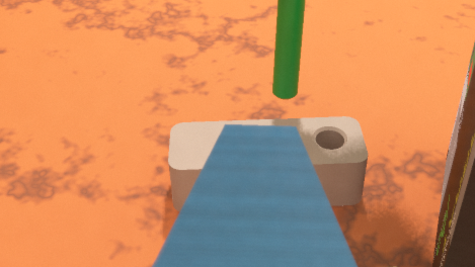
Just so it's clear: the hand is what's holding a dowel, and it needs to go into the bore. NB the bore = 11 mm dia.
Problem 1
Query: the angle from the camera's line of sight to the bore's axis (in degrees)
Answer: 48
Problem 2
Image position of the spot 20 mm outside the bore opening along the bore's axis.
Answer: (334, 96)
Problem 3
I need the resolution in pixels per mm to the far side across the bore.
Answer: 1.8
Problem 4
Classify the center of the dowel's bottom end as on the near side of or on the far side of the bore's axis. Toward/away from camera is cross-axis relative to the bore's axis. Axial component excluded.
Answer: far side
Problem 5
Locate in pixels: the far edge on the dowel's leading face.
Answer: (285, 89)
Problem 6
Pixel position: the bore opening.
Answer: (330, 137)
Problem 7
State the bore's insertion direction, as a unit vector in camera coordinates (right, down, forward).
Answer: [-0.01, 0.81, 0.59]
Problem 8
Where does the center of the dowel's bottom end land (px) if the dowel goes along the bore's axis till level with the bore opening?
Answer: (284, 97)
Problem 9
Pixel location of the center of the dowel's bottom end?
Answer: (284, 94)
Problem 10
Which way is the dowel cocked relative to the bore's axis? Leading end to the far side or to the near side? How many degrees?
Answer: 5 degrees to the near side
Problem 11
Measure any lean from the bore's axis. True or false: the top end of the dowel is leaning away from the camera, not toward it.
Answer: True
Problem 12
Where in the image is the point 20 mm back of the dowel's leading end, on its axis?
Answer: (287, 51)
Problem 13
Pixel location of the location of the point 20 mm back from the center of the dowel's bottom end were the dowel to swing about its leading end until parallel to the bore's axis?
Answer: (286, 54)
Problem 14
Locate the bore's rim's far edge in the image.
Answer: (330, 128)
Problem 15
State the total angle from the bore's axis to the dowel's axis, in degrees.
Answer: 5
